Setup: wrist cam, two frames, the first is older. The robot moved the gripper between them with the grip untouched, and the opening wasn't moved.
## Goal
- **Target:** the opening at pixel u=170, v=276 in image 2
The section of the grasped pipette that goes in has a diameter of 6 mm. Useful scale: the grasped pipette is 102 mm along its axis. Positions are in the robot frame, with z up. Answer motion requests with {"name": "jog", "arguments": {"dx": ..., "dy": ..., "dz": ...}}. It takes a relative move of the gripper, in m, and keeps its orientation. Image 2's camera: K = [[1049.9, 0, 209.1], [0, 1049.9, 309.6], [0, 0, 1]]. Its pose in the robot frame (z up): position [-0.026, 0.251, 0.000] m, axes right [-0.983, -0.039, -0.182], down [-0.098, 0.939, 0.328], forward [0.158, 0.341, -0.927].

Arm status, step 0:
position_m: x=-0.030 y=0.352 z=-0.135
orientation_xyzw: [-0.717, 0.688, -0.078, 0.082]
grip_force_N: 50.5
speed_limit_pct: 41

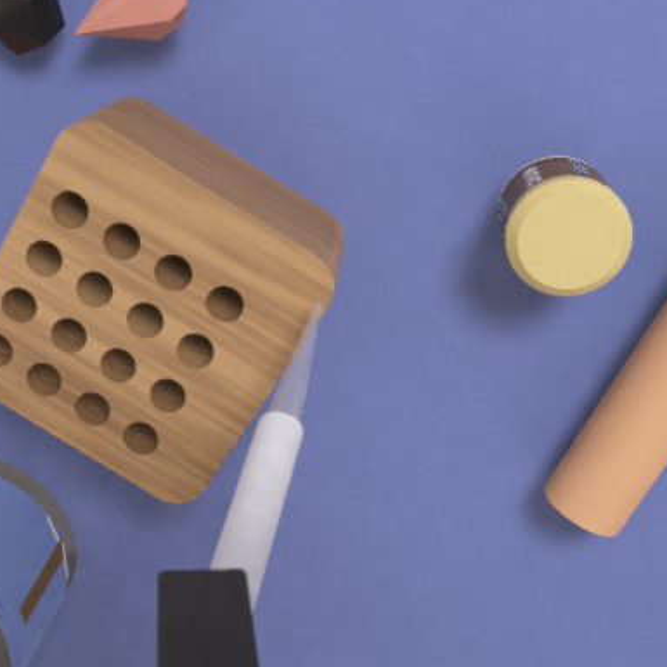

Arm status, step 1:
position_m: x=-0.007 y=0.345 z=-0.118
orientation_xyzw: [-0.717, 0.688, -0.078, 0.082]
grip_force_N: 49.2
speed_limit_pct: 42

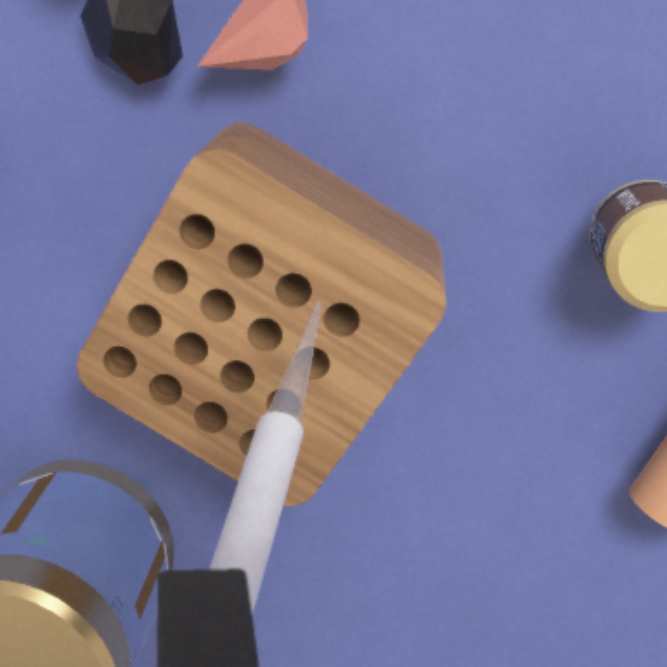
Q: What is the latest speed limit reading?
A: 42%
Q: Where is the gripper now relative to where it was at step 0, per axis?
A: x=0.023 y=-0.007 z=0.017
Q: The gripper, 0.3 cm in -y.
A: {"name": "jog", "arguments": {"dx": 0.000, "dy": -0.003, "dz": 0.000}}
